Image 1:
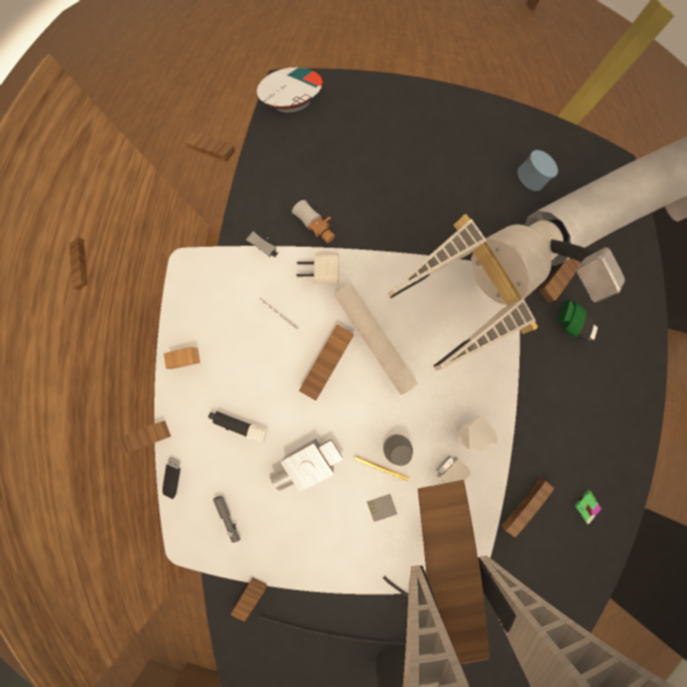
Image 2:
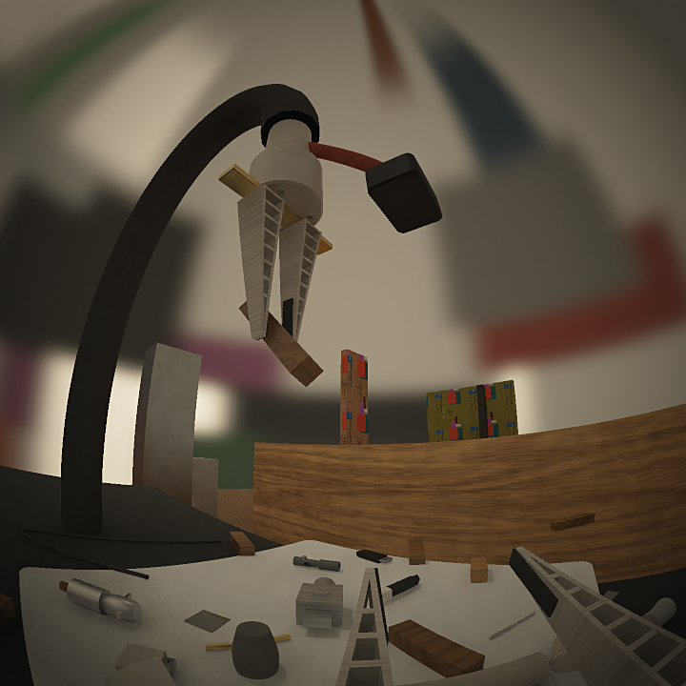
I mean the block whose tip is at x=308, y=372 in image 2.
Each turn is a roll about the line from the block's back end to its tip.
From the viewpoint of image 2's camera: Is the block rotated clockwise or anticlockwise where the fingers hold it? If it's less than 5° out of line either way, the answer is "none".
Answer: clockwise

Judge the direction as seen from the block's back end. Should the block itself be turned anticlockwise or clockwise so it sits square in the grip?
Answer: clockwise

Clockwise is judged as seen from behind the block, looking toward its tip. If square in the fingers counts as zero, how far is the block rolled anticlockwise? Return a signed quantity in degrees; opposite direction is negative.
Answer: 17

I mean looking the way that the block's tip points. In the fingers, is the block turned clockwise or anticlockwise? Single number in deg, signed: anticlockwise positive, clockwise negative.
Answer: 17
